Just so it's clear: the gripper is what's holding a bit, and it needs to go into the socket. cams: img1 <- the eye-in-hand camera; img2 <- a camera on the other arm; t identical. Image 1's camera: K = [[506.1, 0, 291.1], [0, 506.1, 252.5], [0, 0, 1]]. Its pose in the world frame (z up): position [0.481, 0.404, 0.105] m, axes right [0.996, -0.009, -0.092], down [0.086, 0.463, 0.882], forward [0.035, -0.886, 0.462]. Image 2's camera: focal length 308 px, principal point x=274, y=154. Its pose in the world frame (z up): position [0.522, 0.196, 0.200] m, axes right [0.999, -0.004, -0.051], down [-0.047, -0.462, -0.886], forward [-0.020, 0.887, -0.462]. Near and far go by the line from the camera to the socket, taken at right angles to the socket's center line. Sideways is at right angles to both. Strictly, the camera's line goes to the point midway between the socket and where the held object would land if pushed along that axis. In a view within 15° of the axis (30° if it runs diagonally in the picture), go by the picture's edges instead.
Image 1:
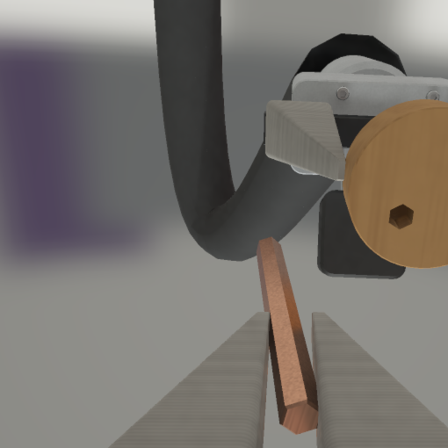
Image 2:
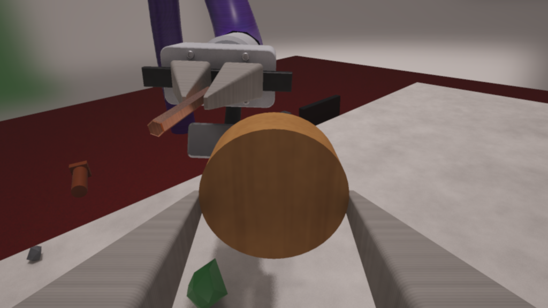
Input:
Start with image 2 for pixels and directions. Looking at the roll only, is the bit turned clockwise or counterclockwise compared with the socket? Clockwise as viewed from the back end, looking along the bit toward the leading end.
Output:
Clockwise

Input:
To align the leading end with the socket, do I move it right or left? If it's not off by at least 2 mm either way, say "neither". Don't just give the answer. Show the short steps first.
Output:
Leading end at x=155, y=128, socket at x=252, y=156
Gap along the axis ≈ 9.6 mm
Pushed straight in, it lands at x=144, y=138
Its miss has a component of 101.8 px left
Scale that way ≈ 3.23 px/mm
Offset = 101.8 / 3.23 = 31.5 mm
Final answer: Right

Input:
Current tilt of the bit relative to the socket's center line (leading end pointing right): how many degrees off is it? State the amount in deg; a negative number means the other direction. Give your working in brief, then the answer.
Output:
Leading end at x=155, y=128
50 mm back along its center line: x=203, y=96
If it were straight, that would be at x=191, y=96
The difference has a component of 10.7 px right
At about 2.13 px/mm, that's 10.7 / 2.13 = 5.0 mm
Its back end leans asin(5.0 / 50) = 6° that way, so its leading end points left
Final answer: -6
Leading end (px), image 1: x=268, y=247
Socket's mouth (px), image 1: x=401, y=216
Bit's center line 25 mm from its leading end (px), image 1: x=277, y=296
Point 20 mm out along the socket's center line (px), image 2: x=255, y=135
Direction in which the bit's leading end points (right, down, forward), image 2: [-0.12, 0.39, -0.91]
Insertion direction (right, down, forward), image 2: [0.00, 0.39, -0.92]
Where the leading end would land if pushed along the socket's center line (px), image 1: x=270, y=233

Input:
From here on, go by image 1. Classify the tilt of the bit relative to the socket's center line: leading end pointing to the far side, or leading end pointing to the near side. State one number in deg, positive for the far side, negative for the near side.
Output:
-2

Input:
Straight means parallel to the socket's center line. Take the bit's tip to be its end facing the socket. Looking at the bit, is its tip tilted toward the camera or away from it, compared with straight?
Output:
toward
